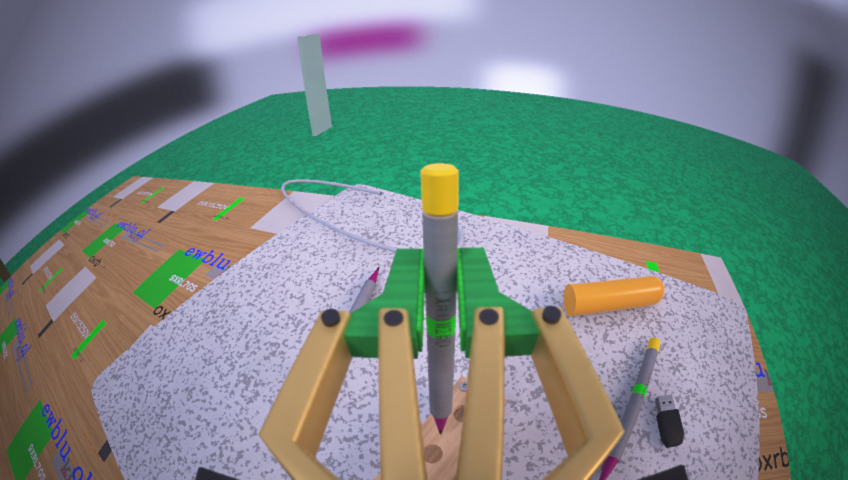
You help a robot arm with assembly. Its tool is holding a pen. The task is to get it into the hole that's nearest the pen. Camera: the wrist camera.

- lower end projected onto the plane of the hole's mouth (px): (440, 438)
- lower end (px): (440, 433)
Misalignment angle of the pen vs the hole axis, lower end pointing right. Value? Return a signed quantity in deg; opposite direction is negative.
-1
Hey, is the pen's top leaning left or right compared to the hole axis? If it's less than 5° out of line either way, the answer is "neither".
neither
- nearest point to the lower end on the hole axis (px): (431, 449)
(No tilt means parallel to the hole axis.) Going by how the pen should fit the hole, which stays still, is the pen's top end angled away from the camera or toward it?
The top end is angled 10 degrees away from the camera.
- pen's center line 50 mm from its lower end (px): (441, 365)
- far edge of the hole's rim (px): (431, 444)
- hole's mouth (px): (432, 453)
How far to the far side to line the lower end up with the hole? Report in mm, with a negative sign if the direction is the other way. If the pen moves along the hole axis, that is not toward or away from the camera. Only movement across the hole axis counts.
-8
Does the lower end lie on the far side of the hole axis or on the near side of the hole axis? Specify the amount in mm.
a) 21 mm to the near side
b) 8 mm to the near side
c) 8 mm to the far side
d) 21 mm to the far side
c
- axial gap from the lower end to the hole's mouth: 7 mm
